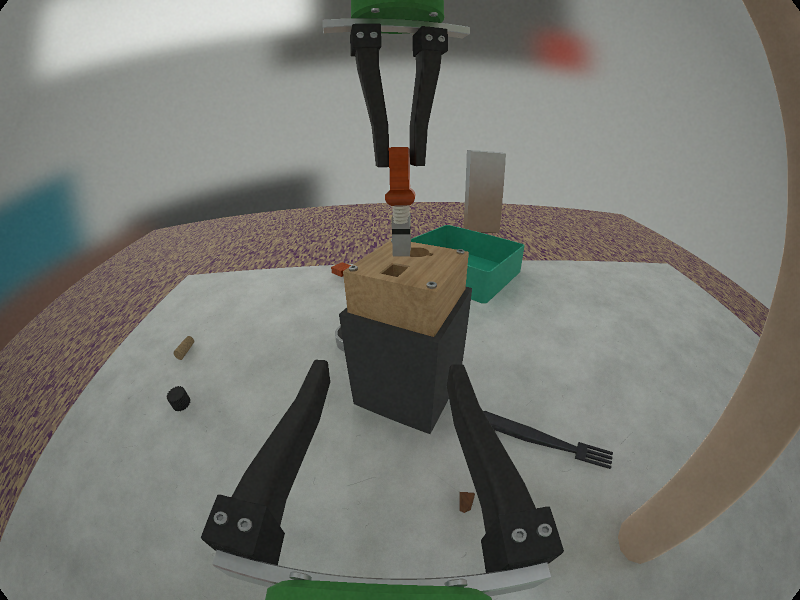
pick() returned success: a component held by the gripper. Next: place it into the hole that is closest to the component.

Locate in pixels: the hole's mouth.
(394,269)
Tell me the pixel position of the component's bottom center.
(402,253)
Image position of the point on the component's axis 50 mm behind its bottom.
(400,181)
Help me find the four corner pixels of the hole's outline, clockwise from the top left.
(380,272), (393,263), (408,266), (396,276)
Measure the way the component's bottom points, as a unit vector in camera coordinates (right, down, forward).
[0.02, 0.91, 0.42]
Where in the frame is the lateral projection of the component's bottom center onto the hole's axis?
(394,254)
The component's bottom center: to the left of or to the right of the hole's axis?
Right
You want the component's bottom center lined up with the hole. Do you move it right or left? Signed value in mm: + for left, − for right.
5.4
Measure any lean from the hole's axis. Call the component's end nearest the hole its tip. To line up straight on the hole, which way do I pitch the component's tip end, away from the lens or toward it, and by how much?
Away from the lens, 6.1°
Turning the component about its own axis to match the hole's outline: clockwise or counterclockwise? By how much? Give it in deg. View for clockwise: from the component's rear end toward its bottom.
Clockwise, 23.3°
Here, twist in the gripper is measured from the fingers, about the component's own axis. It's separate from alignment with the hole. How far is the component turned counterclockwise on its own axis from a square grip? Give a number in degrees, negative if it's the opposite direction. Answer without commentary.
-15.5
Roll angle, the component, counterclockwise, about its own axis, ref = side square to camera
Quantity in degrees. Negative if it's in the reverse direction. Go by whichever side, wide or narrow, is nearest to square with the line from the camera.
-3.7
